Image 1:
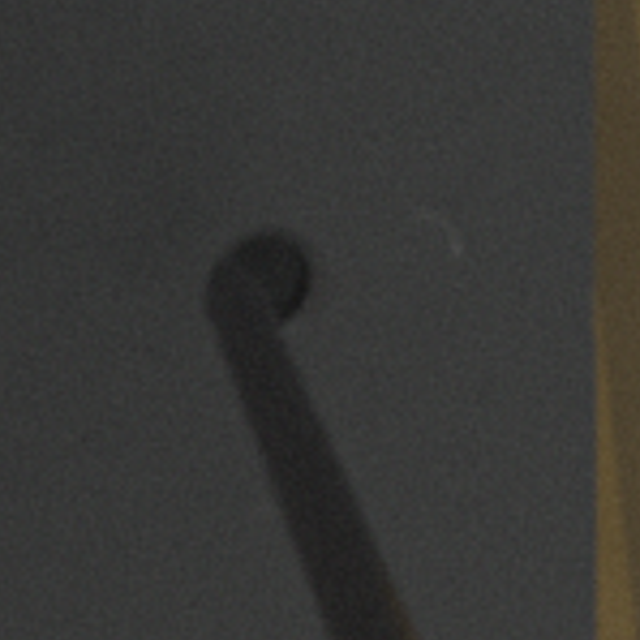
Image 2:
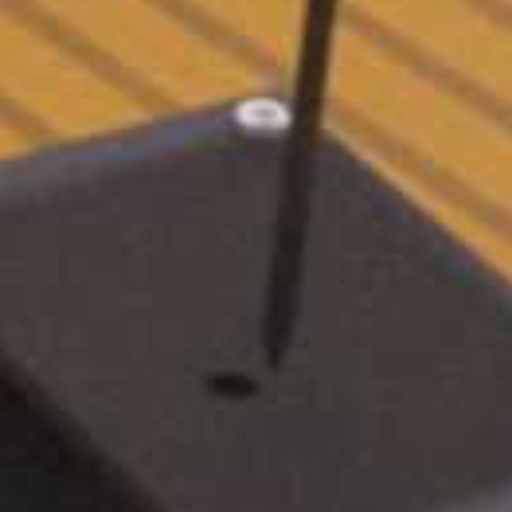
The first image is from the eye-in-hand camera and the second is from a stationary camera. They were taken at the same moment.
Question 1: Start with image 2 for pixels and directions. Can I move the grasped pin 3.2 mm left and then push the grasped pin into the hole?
No. Tilt the grasped pin's rear end 6.9° toward the camera, pivoting on its tip. Then make that move, and guide it straight in.
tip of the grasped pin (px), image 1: [218, 262]
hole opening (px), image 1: [267, 287]
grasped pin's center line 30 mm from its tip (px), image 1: [357, 598]
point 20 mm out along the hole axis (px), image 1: [400, 441]
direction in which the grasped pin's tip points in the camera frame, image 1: [-0.28, -0.21, 0.94]
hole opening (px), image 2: [234, 381]
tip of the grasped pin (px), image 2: [271, 373]
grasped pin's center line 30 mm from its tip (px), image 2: [312, 73]
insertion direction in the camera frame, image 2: [0.02, 0.86, 0.51]
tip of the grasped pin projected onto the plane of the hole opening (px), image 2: [270, 385]
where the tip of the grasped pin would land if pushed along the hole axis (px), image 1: [211, 253]
